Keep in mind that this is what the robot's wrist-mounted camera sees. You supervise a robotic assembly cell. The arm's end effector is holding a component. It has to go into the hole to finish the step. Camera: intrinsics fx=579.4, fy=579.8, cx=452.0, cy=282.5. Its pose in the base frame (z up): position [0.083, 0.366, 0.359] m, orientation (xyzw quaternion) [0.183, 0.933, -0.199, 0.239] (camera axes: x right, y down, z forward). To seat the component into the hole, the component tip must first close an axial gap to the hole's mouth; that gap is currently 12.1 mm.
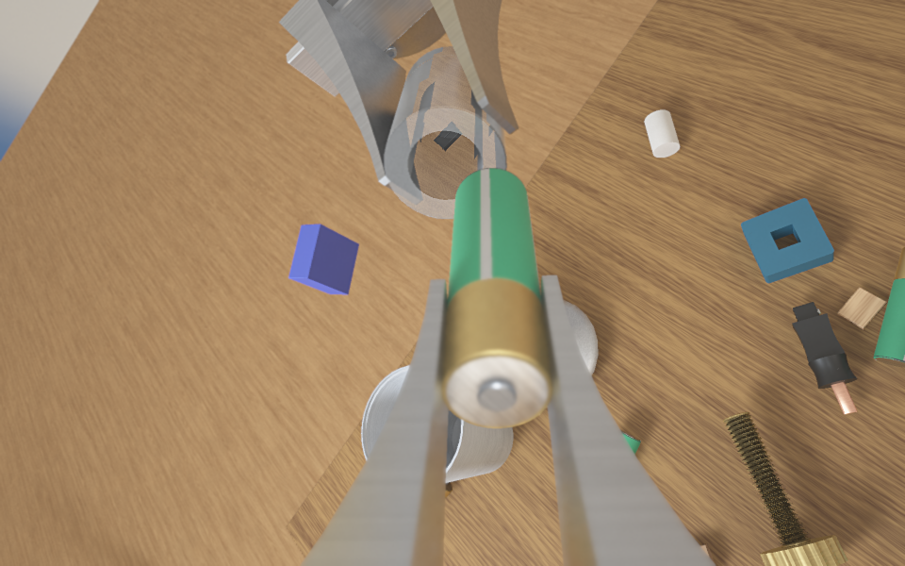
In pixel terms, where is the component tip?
(491, 200)
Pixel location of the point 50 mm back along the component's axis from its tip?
(495, 332)
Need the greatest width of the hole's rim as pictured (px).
75 px
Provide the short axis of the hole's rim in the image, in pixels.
68 px
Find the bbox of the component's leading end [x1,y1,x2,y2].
[455, 167, 527, 231]
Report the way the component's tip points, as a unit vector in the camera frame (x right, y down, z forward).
[0.04, -0.60, 0.80]
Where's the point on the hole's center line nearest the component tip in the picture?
(443, 188)
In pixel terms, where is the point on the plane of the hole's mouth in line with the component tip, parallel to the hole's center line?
(490, 178)
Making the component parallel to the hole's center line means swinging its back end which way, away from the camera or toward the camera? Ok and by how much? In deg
away, 1°
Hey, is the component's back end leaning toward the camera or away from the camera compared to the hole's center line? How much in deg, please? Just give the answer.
toward, 1°
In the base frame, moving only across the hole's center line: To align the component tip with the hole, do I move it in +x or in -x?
+x
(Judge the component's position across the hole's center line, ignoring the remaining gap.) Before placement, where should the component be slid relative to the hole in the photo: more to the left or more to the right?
It should be slid more to the left.
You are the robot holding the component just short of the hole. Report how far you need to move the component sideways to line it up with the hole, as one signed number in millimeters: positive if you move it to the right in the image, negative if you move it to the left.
-12 mm
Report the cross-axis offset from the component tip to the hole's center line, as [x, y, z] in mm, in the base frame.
[8.2, -4.6, 8.4]
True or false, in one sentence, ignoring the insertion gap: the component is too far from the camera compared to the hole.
True, it is too far from the camera.
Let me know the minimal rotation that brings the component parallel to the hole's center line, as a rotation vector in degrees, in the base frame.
[-1, 0, 0]
